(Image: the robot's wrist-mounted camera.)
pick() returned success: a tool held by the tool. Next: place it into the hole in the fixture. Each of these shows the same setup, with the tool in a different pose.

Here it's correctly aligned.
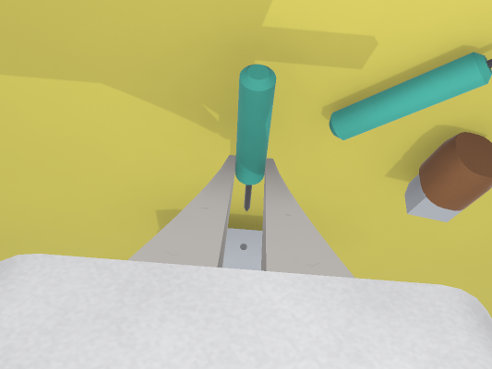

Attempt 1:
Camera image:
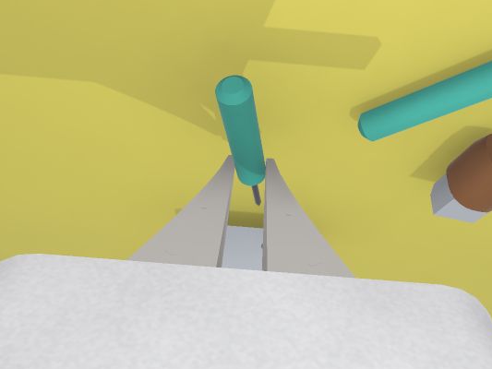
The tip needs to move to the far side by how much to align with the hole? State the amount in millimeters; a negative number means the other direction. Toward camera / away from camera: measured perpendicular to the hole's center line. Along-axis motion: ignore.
-3.0
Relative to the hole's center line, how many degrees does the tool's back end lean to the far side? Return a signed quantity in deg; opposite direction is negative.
-5
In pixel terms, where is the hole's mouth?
(264, 246)
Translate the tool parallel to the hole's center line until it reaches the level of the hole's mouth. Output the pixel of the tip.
(255, 237)
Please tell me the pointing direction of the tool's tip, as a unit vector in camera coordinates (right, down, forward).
[0.08, 0.54, 0.84]

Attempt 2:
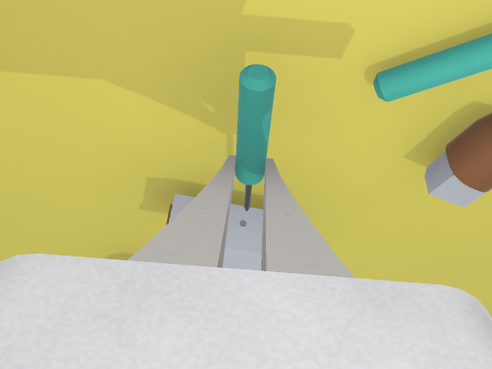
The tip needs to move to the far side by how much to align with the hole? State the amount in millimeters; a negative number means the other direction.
+1.2
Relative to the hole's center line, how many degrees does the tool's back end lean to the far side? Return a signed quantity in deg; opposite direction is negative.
-8
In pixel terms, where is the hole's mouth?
(243, 223)
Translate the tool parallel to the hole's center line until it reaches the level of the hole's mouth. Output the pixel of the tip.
(240, 225)
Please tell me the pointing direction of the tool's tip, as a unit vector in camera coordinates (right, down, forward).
[-0.07, 0.61, 0.79]

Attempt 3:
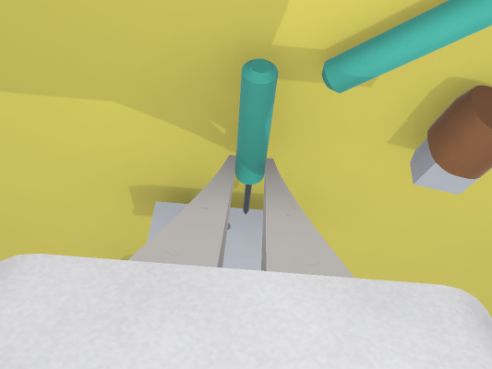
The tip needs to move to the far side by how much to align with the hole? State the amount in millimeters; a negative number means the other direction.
-3.8
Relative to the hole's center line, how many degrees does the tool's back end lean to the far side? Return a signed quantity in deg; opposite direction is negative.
+3
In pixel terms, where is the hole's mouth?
(226, 226)
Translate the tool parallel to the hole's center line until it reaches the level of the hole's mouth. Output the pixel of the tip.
(245, 217)
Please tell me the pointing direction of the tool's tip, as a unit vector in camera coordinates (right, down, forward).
[-0.08, 0.65, 0.75]

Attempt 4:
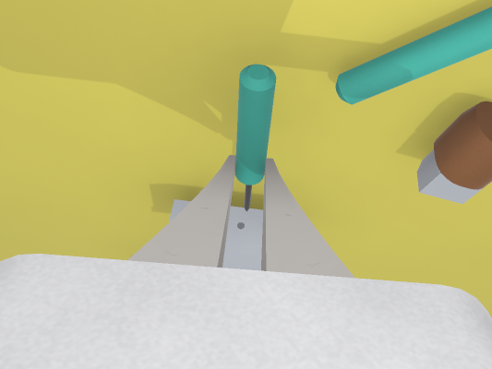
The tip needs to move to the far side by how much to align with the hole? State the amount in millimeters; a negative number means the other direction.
-0.2
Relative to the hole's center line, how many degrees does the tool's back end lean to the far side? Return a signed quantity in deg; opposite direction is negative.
0
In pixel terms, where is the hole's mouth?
(240, 225)
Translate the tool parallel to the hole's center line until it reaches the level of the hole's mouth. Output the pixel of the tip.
(245, 225)
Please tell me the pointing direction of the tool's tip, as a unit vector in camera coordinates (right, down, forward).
[-0.07, 0.61, 0.79]

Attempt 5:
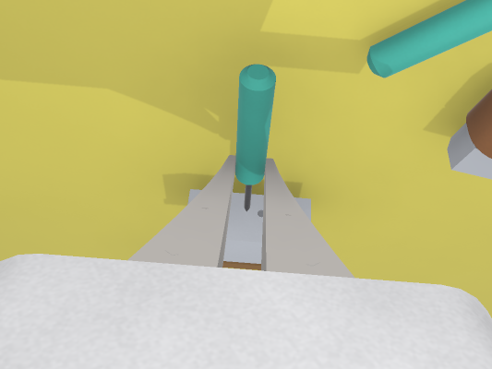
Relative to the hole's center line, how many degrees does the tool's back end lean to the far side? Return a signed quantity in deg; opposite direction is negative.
0
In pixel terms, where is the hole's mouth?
(261, 213)
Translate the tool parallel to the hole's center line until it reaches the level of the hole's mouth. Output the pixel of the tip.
(246, 212)
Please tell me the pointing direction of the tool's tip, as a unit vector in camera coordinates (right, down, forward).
[-0.07, 0.61, 0.79]
